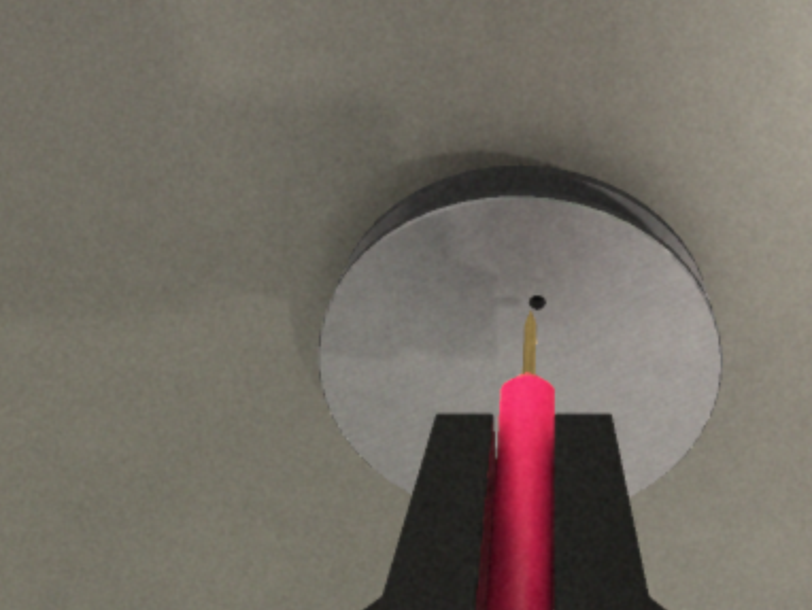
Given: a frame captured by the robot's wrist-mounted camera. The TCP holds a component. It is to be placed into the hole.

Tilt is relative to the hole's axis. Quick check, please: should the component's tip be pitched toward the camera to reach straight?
No

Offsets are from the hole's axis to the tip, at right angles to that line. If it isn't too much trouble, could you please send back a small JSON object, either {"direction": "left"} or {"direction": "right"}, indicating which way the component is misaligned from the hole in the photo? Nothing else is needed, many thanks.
{"direction": "left"}
